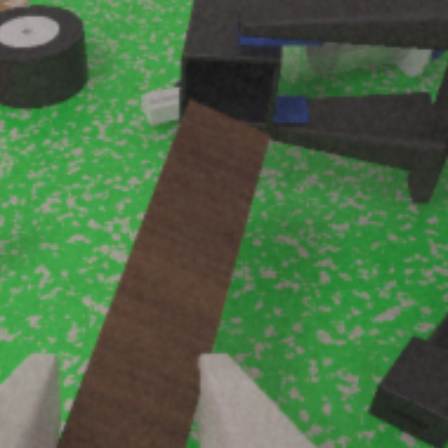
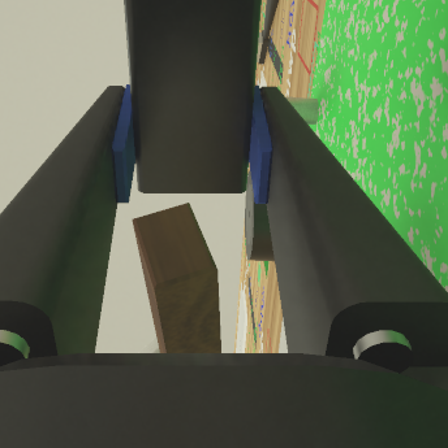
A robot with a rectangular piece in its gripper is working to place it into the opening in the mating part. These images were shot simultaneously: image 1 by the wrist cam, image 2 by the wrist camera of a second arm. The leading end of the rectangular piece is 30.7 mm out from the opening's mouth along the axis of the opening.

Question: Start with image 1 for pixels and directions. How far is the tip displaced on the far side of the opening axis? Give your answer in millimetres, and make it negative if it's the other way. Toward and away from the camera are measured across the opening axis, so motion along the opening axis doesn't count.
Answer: -5.0
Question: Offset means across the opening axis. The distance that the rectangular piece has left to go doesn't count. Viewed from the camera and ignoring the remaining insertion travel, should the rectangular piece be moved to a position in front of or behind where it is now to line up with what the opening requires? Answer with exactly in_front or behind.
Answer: behind
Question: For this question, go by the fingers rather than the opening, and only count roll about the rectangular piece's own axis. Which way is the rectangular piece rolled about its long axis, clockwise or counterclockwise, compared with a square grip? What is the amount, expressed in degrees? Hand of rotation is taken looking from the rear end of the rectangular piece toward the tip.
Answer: 15.9 deg clockwise
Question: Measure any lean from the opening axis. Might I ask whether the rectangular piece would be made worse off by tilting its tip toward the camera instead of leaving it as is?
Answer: Yes
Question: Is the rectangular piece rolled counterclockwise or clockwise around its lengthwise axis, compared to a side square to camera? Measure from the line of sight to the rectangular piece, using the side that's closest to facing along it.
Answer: clockwise
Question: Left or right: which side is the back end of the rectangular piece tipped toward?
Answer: Left
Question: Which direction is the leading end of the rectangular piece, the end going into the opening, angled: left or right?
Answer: right
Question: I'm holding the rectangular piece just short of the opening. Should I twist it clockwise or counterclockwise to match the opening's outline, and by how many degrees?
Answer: Counterclockwise, 18.3 degrees.
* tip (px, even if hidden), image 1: (219, 138)
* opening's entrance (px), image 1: (227, 93)
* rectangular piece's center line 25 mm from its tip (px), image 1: (199, 201)
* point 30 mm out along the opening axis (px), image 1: (219, 153)
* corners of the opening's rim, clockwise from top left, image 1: (186, 60), (275, 65), (266, 124), (184, 118)
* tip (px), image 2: (172, 241)
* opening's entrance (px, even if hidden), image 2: (192, 150)
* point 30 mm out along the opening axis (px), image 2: (191, 240)
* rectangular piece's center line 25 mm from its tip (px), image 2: (179, 291)
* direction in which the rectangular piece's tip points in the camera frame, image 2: [-0.05, -0.74, -0.67]
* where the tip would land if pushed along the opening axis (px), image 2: (170, 149)
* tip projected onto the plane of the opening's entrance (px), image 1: (228, 77)
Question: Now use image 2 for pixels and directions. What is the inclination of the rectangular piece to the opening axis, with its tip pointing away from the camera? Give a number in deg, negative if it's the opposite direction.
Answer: -6.9
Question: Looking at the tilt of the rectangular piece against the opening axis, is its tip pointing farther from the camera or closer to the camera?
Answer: closer
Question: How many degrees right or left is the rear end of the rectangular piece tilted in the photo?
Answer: 3.5° right.
